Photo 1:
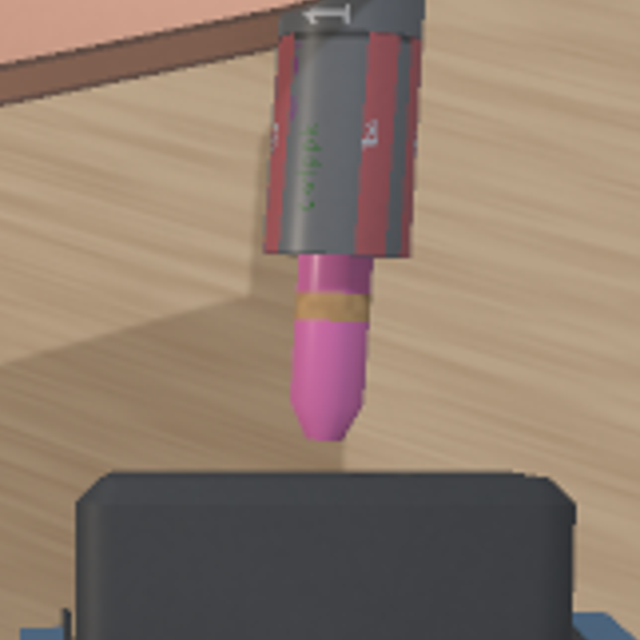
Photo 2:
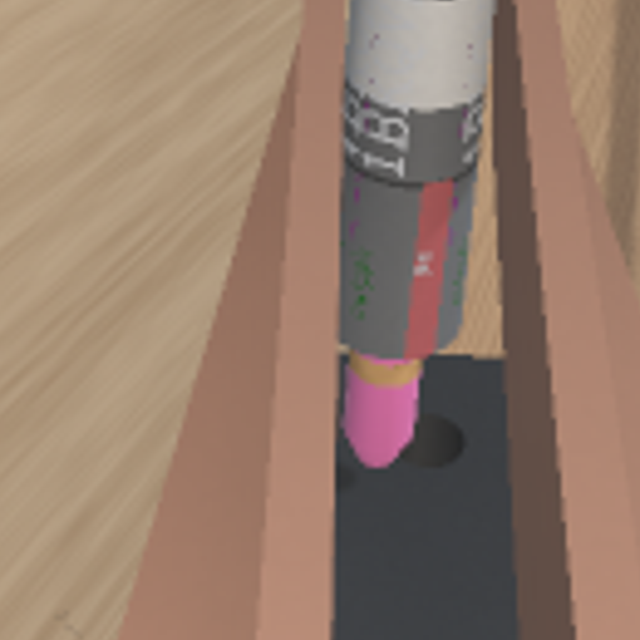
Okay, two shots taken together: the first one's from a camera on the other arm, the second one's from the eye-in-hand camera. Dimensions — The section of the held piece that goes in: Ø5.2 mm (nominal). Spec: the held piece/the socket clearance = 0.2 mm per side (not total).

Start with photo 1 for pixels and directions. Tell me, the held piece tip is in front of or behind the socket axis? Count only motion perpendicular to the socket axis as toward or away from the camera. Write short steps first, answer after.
Photo 1: tip at (324, 439), socket at (383, 473)
Photo 2: tip at (375, 454), socket at (428, 440)
Let g be the gap along the axis, d the offset away from photo 1's camera, and s the offset to the right in photo 1
s ≈ -4.2 mm
In photo 1 it looks 2.4 mm out along the axis: 1.0 g + 0.03 d = 2.4
In photo 2 it looks -3.8 mm across the axis (right is positive): -1.0 d + 0.02 s = -3.8
Solving: g = 2.3 mm, d = 3.7 mm
Final answer: behind
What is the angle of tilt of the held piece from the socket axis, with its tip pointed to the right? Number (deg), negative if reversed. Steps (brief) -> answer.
Tip at (324, 439)
20 mm back along its center line: (343, 149)
If it were straight, that would be at (328, 151)
The difference has a component of 14.9 px to the right
At about 14.52 px/mm, that's 14.9 / 14.52 = 1.0 mm
Its back end leans asin(1.0 / 20) = 3° that way, so its tip points to the left
Final answer: -3
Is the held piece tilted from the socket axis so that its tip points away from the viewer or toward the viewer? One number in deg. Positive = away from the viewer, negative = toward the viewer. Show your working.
If it were straight, the held piece would be seen about 89° from end-on
It's seen about 86° from end-on
Its back end leans 89 - 86 = 3° toward the viewer, so its tip points away from the viewer
Final answer: 3
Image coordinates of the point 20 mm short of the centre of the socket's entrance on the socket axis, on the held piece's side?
(388, 177)
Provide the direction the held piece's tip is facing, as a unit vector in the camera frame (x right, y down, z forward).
[-0.04, 0.98, 0.18]
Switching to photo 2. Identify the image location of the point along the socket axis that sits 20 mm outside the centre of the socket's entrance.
(437, 228)
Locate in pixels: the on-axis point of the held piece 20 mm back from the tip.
(398, 228)
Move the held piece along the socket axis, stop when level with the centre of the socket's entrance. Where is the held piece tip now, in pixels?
(374, 477)
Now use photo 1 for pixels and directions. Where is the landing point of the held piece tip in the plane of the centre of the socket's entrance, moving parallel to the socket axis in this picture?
(323, 471)
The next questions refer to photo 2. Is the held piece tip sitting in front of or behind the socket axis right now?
in front
